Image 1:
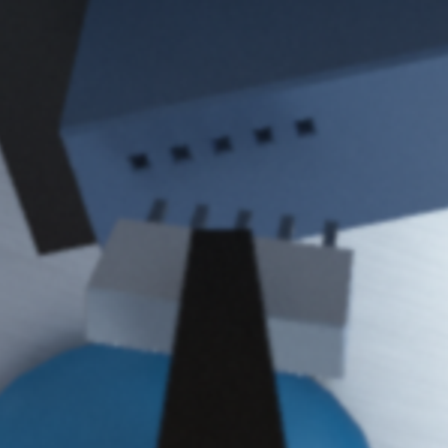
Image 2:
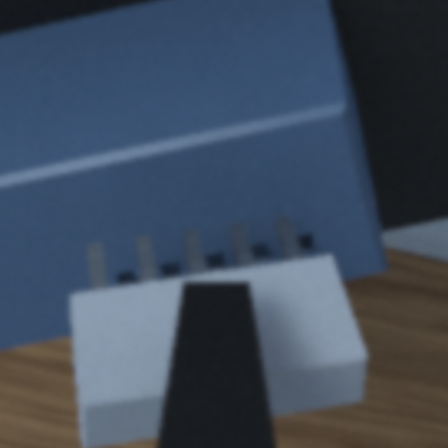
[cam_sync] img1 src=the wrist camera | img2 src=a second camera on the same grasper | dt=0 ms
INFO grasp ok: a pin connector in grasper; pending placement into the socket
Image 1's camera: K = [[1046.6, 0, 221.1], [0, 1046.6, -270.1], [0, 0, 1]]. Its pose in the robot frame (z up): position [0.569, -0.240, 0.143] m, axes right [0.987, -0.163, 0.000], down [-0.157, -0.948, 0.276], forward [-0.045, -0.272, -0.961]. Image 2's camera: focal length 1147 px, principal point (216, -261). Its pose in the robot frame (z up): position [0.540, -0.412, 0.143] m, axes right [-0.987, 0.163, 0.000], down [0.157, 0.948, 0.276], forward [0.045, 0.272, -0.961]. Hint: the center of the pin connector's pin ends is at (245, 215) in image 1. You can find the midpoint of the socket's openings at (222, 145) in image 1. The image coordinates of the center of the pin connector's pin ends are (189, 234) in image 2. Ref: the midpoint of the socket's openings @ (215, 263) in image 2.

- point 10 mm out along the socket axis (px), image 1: (222, 205)
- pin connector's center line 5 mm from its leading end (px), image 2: (198, 272)
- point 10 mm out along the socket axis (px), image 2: (215, 332)
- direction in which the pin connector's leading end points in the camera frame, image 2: [-0.19, -0.39, 0.90]
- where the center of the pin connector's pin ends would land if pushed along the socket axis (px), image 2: (190, 211)
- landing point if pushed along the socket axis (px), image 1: (244, 193)
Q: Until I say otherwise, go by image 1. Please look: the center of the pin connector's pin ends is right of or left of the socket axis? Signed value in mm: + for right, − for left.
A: +3
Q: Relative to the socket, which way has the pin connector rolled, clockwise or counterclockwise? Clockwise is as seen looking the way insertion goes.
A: clockwise
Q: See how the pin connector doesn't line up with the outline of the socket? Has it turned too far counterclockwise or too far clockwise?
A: clockwise
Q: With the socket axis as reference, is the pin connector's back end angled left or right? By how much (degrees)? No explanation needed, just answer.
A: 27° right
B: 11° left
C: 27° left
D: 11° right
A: B
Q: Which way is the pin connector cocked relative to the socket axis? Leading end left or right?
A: right
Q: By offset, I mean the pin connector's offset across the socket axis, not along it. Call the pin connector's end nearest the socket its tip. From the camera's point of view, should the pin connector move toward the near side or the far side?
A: Toward the near side.
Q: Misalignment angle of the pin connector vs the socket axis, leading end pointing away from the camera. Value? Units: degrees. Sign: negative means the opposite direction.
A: +8
